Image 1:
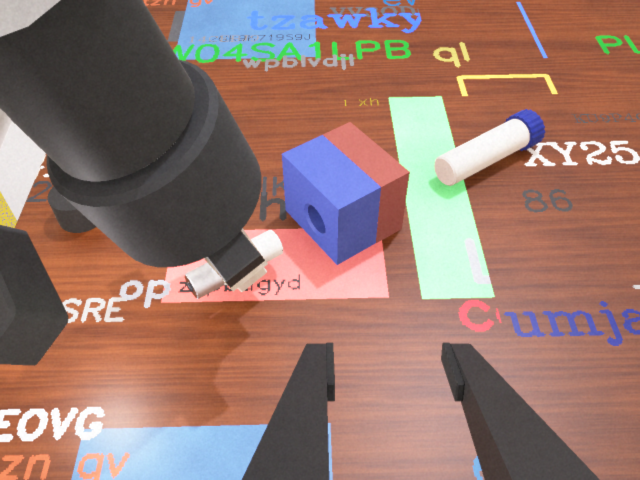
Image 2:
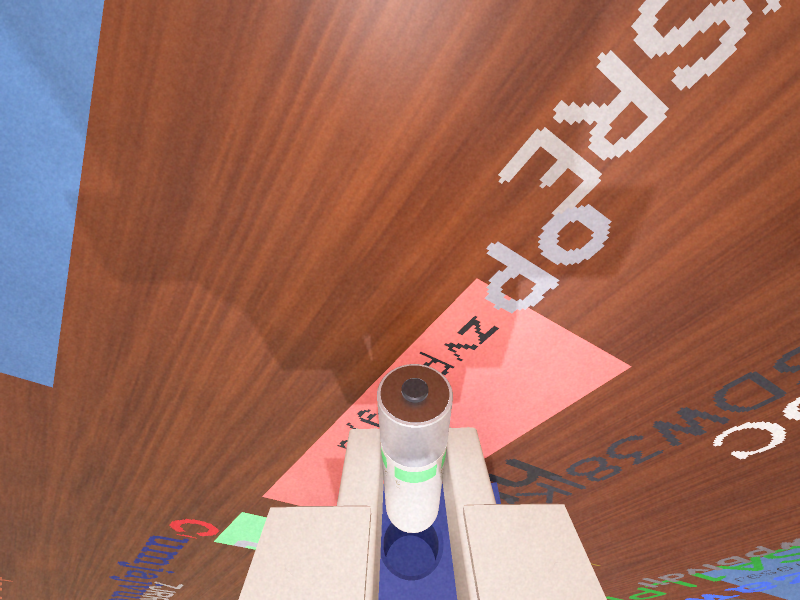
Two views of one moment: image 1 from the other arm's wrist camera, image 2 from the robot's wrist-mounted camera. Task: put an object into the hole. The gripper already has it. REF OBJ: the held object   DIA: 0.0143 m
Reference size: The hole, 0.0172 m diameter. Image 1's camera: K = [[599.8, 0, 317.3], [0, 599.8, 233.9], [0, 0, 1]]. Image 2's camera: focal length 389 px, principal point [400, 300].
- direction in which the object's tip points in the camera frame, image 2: [0.01, 0.76, 0.65]
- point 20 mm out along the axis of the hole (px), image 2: [411, 515]
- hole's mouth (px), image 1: [314, 220]
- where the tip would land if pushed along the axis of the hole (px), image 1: [314, 221]
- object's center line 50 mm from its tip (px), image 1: [190, 286]
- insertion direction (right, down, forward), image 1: [0.82, -0.44, 0.38]
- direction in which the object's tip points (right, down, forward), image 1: [0.82, -0.44, 0.38]
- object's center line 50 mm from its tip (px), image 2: [414, 392]
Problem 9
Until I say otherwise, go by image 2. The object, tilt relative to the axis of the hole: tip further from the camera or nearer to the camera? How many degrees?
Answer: 0 degrees
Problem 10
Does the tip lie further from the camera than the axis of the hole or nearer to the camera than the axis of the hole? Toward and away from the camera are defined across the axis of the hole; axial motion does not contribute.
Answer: further
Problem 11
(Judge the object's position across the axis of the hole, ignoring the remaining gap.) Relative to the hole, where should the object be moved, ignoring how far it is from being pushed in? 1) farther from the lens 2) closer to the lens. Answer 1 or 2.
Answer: 2
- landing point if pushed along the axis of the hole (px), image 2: [411, 537]
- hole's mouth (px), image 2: [410, 541]
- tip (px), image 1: [276, 241]
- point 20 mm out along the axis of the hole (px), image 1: [283, 236]
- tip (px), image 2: [412, 504]
